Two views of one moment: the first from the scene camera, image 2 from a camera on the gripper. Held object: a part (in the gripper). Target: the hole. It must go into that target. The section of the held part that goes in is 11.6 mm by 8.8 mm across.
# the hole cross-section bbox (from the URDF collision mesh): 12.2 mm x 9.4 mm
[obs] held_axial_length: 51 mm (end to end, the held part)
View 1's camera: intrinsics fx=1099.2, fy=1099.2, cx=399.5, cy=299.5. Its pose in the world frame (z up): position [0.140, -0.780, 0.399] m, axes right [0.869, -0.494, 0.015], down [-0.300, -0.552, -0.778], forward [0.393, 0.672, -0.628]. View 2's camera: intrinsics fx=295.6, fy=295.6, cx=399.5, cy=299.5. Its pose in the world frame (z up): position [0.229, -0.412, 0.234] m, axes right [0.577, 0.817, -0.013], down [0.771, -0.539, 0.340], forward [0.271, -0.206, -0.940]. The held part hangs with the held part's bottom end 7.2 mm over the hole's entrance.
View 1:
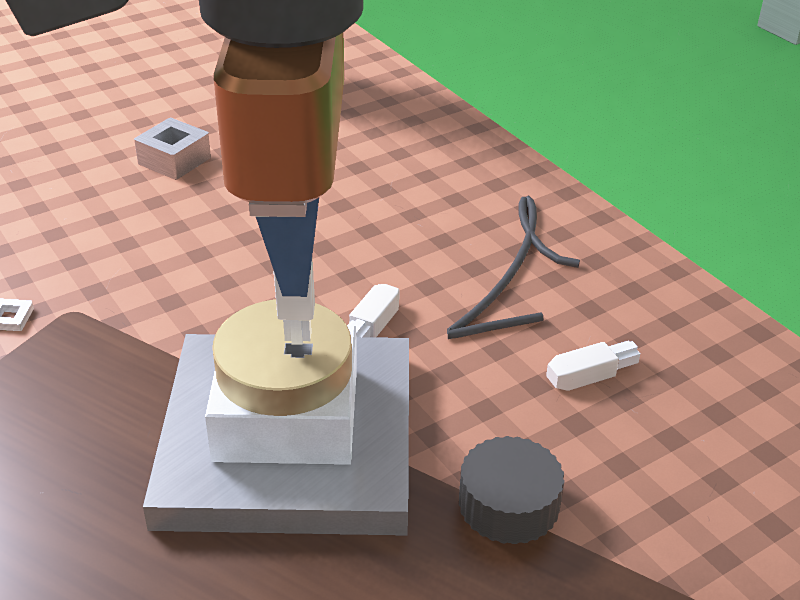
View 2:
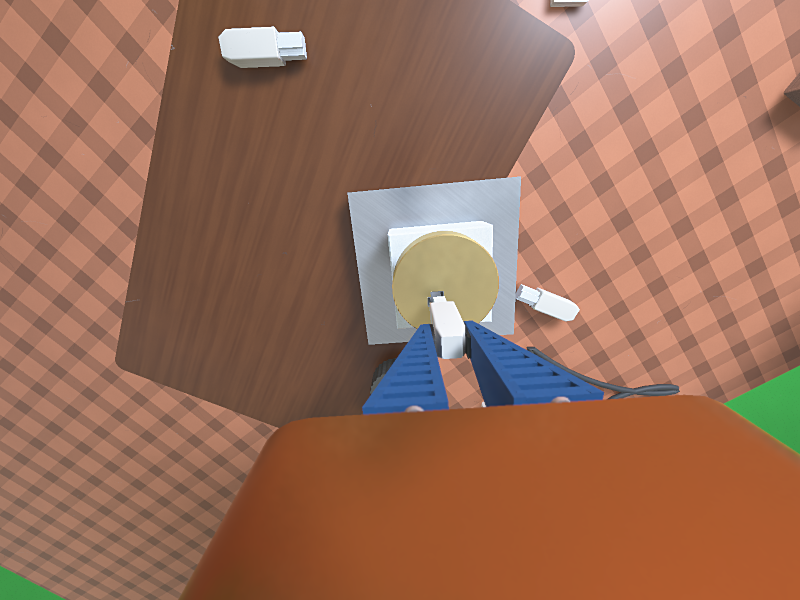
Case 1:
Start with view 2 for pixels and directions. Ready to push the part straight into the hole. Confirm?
Yes. It's lined up and straight, so push it straight in.
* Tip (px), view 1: [298, 336]
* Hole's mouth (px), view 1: [298, 348]
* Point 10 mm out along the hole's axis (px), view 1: [297, 332]
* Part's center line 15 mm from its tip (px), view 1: [296, 311]
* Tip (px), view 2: [439, 305]
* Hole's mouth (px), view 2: [437, 301]
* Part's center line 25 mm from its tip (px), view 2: [444, 323]
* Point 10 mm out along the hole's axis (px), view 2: [439, 307]
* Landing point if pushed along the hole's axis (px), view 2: [437, 301]
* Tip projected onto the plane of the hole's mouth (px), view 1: [298, 348]
